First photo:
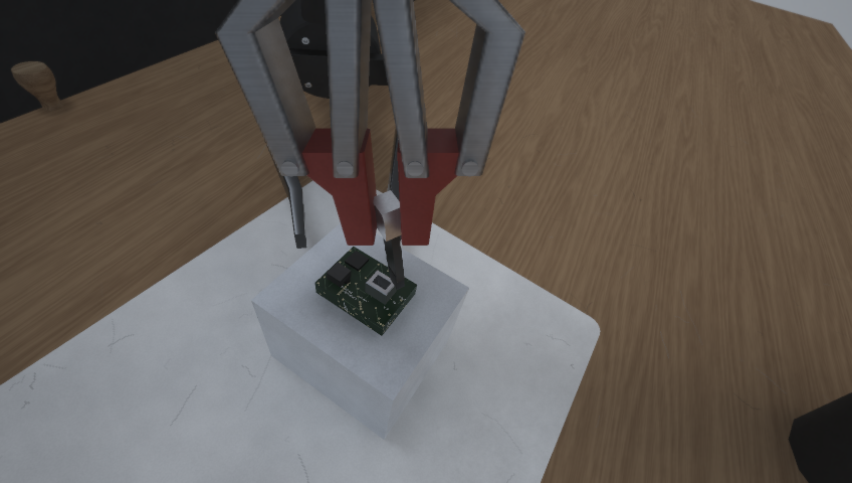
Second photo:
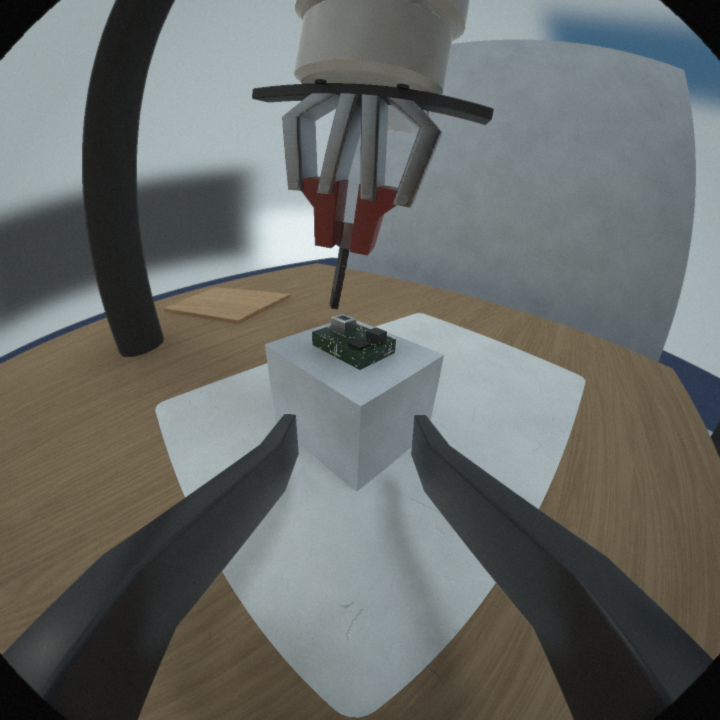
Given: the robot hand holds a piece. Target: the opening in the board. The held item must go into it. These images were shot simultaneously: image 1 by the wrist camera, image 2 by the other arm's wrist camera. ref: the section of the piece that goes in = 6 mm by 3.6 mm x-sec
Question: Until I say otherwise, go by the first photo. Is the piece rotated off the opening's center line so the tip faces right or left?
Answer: right
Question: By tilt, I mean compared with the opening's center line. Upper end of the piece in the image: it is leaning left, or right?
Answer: left
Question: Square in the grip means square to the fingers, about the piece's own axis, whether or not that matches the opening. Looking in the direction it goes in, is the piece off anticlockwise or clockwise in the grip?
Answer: anticlockwise
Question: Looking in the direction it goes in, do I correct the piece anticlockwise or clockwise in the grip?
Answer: clockwise
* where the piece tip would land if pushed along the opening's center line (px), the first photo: (396, 288)
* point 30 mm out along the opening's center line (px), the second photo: (344, 261)
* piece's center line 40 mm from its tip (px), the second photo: (347, 233)
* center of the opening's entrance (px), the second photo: (343, 317)
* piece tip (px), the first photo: (397, 283)
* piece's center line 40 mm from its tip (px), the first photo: (388, 214)
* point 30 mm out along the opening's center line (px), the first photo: (386, 234)
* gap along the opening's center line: 4.3 mm
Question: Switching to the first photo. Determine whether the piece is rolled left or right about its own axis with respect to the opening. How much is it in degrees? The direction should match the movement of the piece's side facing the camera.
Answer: left, 29 deg
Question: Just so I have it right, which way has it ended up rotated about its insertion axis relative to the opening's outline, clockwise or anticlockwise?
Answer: Clockwise
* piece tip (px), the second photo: (333, 307)
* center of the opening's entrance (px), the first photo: (381, 282)
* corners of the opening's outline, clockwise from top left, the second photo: (336, 317), (342, 315), (351, 318), (345, 320)
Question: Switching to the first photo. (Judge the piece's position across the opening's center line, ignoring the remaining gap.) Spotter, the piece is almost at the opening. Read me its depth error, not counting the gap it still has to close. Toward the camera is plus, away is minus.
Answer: +2.6 mm
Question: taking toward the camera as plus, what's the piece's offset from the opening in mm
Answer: +2.6 mm
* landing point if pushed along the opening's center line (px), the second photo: (333, 314)
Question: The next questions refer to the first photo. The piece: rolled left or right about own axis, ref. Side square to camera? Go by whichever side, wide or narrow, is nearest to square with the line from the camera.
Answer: right
